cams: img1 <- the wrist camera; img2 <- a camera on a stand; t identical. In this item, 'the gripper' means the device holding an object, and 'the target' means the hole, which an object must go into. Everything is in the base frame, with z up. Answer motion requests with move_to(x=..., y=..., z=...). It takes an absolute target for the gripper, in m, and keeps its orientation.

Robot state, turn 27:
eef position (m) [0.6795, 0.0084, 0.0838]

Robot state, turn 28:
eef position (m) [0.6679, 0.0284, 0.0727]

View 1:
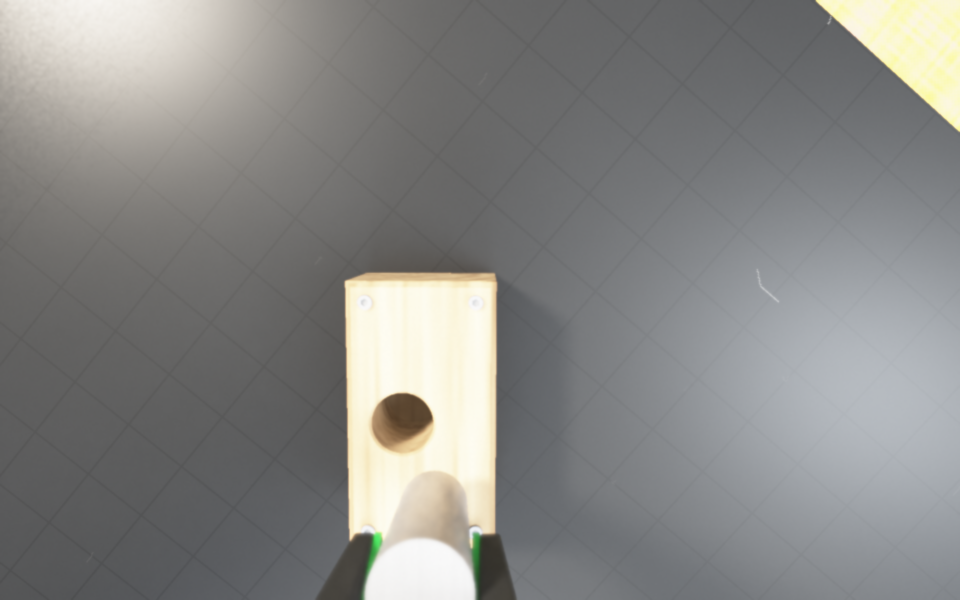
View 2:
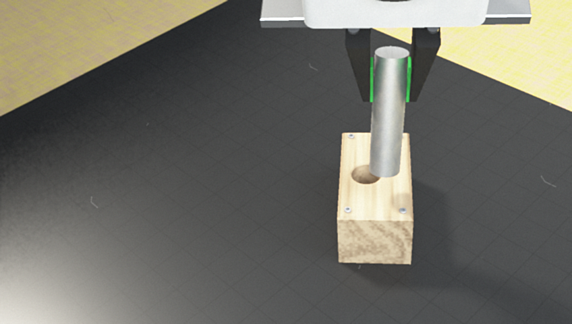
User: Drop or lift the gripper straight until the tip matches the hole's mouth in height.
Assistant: move_to(x=0.6679, y=0.0284, z=0.0556)
